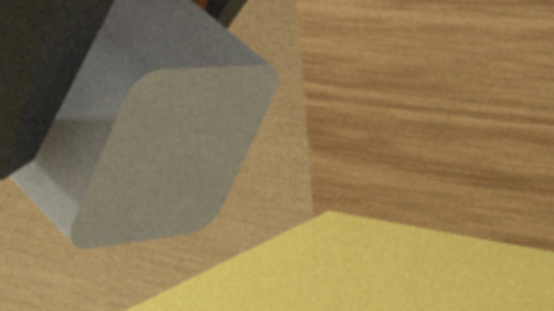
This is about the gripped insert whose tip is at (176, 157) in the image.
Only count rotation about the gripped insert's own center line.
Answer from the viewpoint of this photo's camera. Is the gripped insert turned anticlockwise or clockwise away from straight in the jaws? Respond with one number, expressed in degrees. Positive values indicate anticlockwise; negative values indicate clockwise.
-13
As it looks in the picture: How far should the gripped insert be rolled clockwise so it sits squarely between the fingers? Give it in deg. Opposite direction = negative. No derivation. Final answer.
-13
